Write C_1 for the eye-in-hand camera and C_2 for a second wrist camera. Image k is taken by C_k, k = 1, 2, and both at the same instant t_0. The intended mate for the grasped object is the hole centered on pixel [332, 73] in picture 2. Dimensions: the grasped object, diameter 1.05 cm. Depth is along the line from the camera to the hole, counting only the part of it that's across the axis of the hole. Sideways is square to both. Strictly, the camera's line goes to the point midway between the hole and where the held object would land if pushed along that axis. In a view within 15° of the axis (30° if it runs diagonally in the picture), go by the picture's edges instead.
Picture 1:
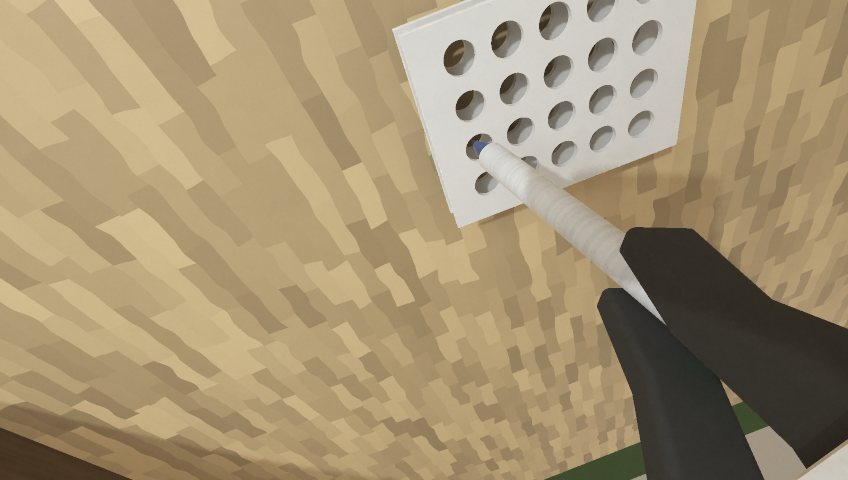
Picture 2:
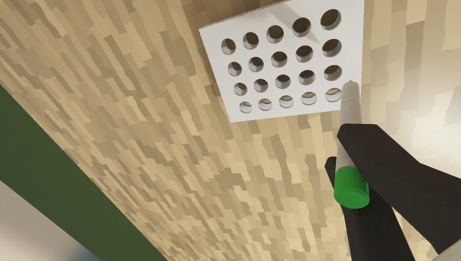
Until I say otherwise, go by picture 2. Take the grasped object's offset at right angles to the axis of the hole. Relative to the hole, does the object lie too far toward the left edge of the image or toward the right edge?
It lies too far toward the right edge.
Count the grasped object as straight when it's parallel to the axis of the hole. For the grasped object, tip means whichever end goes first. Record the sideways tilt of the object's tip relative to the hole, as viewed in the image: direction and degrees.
Right, 8°
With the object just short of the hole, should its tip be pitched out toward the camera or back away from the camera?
Out toward the camera
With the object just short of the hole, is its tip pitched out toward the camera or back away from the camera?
Back away from the camera
